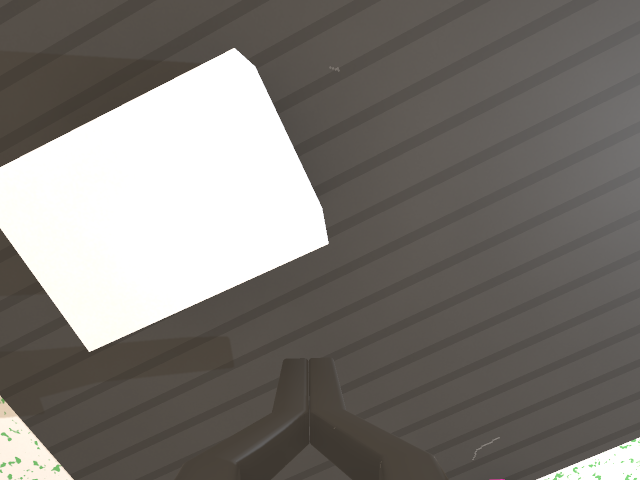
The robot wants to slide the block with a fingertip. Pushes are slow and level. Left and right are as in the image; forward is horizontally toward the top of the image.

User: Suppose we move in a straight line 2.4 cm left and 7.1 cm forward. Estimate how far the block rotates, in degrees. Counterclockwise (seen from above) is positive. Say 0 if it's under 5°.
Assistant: 33
